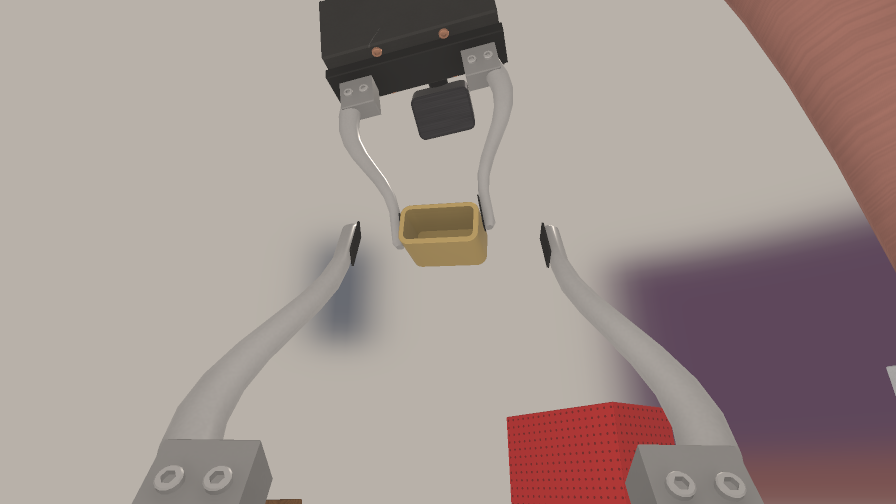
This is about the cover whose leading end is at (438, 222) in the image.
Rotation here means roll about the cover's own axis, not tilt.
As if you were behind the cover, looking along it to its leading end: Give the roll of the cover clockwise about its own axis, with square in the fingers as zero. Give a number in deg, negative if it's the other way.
-11.4
